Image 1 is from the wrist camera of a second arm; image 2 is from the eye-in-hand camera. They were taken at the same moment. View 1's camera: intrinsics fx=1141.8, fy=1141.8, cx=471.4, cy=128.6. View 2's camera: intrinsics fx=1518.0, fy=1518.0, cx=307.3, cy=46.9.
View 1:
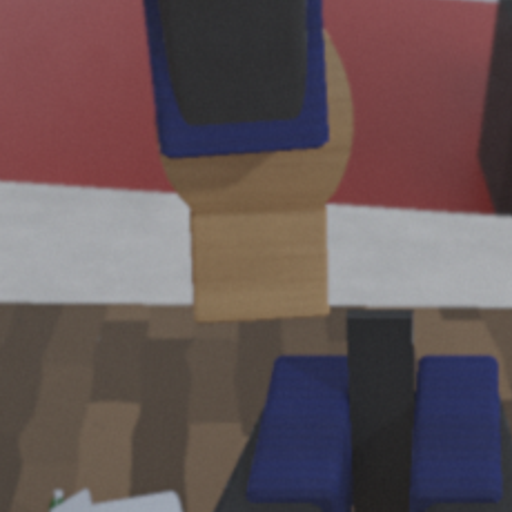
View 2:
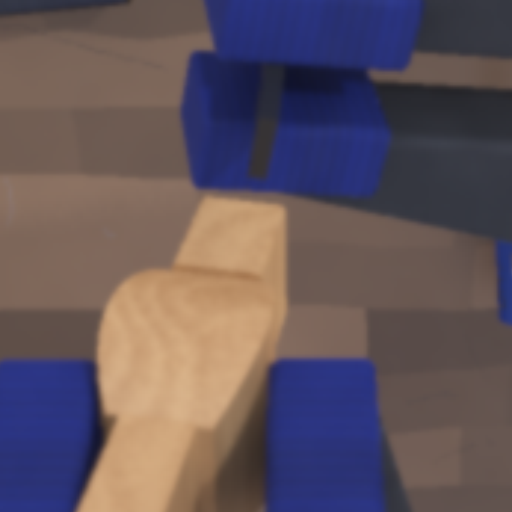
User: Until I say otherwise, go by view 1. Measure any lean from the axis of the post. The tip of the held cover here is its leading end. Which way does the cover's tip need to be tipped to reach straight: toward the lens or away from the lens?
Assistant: Away from the lens, by 8.4°.
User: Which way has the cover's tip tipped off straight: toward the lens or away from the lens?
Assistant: Toward the lens, by 8.4°.
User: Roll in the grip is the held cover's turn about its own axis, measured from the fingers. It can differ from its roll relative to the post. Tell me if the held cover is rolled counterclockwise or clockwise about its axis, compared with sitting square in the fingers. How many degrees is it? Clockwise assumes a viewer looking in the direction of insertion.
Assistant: clockwise, 0.2°
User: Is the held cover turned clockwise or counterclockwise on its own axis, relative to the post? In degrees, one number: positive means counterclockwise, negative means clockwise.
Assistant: 10.4
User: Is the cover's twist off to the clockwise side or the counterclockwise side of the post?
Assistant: counterclockwise
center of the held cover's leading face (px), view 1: [262, 307]
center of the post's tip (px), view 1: [380, 313]
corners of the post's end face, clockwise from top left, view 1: [347, 309], [413, 309], [412, 318], [345, 318]
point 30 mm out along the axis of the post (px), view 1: [370, 2]
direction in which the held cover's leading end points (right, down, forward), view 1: [0.00, 0.98, 0.19]
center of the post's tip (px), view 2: [262, 149]
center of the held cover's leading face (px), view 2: [245, 255]
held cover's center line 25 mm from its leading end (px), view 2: [171, 451]
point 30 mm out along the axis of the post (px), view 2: [233, 394]
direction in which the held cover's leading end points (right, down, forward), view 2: [0.19, -0.47, 0.86]
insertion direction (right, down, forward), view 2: [0.04, -0.51, 0.86]
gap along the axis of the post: 0.8 mm
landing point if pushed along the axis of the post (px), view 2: [246, 249]
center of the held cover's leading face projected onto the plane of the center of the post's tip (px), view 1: [262, 315]
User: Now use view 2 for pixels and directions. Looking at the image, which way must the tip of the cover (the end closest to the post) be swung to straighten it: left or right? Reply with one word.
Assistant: left
